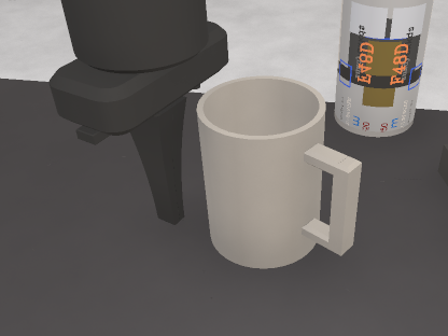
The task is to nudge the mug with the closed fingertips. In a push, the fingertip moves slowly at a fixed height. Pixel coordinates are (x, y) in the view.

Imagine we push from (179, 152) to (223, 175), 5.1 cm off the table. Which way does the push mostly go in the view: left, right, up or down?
right

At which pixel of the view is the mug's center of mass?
(271, 184)

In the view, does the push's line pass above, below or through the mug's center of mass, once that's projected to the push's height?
Below it

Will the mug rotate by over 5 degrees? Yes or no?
Yes
